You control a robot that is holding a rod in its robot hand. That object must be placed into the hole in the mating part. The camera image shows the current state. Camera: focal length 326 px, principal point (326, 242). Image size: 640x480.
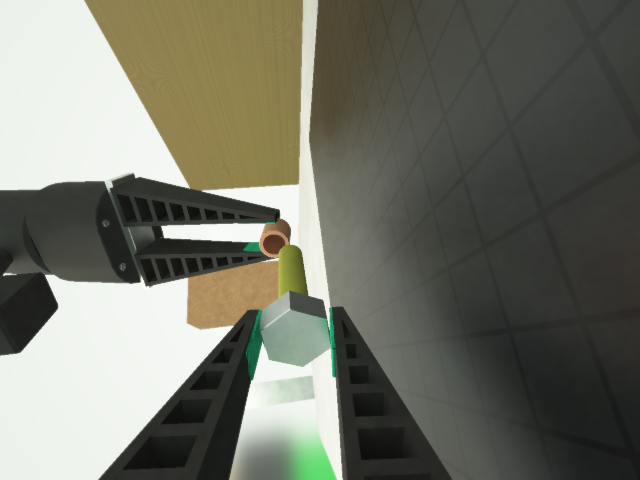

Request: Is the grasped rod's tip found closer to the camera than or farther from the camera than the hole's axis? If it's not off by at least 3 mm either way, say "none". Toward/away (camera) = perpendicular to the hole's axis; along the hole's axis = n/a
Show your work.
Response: Tip at (290, 255), hole at (274, 244)
Gap along the axis ≈ 16.0 mm
Pushed straight in, it lands at (291, 244)
Its miss has a component of 3.4 px closer to the camera
Scale that way ≈ 1.39 px/mm
Offset = 3.4 / 1.39 = 2.4 mm
Answer: none
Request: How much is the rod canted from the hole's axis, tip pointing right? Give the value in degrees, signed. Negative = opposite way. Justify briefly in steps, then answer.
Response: Tip at (290, 255)
50 mm back along its center line: (294, 302)
If it were straight, that would be at (285, 303)
The difference has a component of 8.7 px right
At about 2.14 px/mm, that's 8.7 / 2.14 = 4.1 mm
Its tail end leans asin(4.1 / 50) = 5° that way, so its tip points left
Answer: -5
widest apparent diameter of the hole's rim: 23 px
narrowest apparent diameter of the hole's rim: 20 px
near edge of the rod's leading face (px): (292, 244)
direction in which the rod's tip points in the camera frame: [-0.13, -0.41, 0.90]
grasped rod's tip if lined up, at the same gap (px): (271, 255)
